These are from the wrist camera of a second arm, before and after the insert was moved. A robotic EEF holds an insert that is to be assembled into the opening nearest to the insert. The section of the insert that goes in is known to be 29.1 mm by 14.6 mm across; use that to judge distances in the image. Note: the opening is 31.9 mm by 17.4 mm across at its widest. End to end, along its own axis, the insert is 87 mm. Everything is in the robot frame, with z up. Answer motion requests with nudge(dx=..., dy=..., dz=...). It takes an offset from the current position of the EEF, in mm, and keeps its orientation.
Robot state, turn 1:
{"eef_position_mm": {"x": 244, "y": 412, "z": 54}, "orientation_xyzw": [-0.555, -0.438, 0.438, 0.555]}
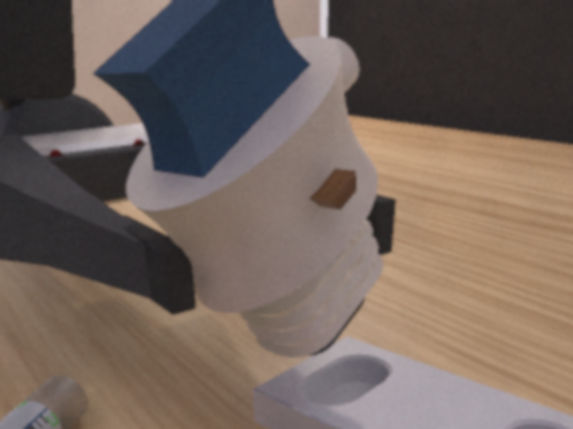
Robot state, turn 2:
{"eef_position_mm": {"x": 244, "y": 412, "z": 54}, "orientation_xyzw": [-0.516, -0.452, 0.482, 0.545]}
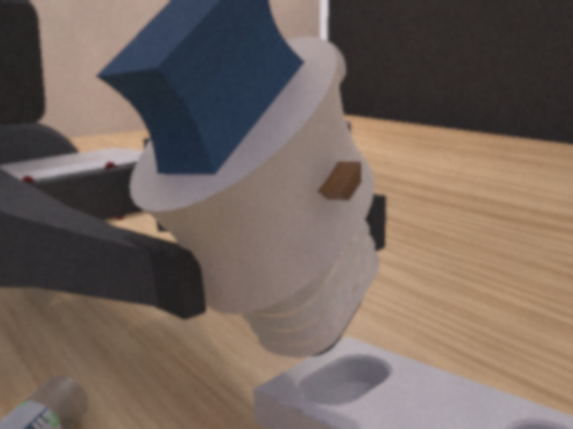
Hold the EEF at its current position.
nudge(dx=0, dy=0, dz=0)
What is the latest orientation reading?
[-0.516, -0.452, 0.482, 0.545]
